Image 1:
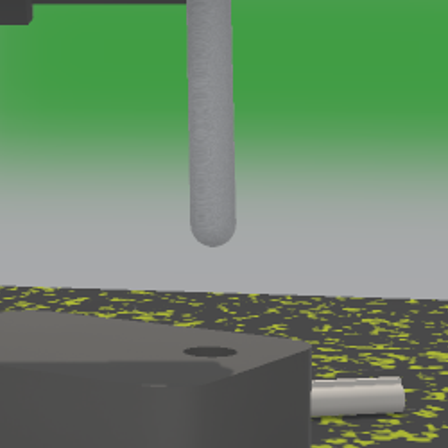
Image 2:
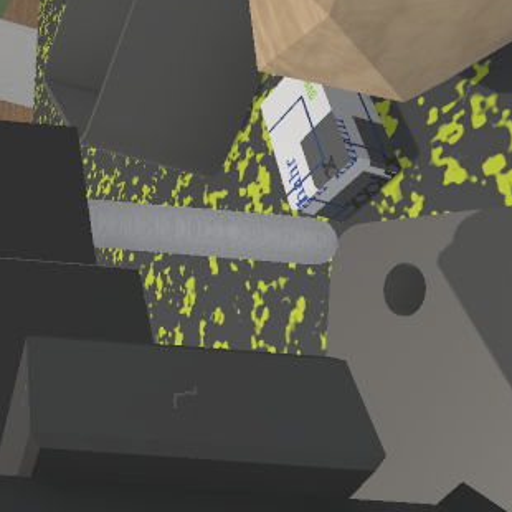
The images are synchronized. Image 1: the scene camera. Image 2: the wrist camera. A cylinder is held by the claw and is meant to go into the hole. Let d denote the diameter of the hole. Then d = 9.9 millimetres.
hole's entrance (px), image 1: (210, 351)
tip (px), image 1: (213, 246)
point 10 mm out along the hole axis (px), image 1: (210, 296)
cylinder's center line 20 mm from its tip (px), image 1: (211, 133)
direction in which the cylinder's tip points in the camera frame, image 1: [0.01, 0.98, -0.20]
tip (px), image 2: (334, 242)
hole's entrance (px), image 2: (403, 289)
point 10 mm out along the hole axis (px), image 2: (356, 277)
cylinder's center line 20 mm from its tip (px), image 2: (221, 233)
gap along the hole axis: 19.7 mm
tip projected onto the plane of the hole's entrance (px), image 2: (430, 266)
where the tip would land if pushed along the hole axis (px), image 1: (212, 359)
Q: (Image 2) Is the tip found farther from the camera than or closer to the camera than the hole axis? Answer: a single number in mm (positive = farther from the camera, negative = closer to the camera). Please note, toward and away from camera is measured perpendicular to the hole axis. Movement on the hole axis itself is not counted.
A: -5.0
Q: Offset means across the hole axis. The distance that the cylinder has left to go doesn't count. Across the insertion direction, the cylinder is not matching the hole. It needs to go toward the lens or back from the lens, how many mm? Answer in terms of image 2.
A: Back from the lens, 5.0 mm.
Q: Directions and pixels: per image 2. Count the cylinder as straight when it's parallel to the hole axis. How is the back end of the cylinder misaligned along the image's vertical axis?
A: Tilted down
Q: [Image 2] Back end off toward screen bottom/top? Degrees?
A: Toward screen bottom, 8.9°
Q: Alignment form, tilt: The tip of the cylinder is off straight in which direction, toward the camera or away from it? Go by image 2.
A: The tip is off straight by 7.6° toward the camera.
